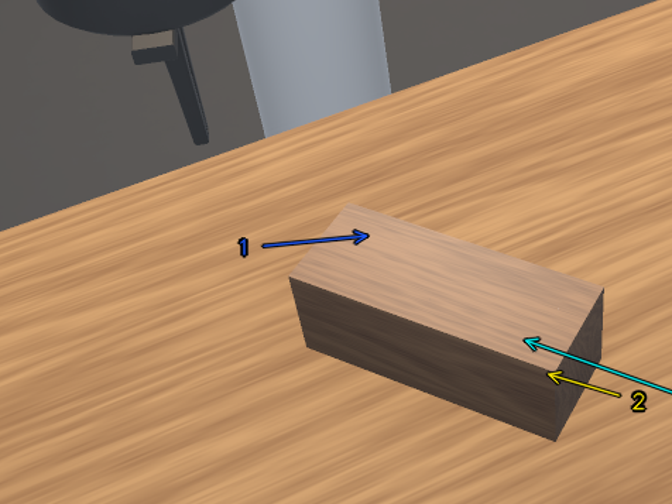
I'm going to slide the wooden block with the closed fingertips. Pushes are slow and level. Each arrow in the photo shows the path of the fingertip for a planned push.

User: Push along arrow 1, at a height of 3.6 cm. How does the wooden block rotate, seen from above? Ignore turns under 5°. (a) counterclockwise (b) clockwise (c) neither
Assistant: b
